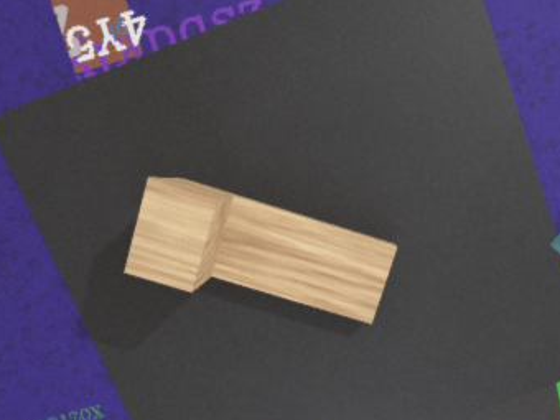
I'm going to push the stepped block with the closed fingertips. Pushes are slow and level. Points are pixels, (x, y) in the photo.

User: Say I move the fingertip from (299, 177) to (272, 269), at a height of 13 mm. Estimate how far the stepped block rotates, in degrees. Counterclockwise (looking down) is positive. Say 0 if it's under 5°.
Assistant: -36
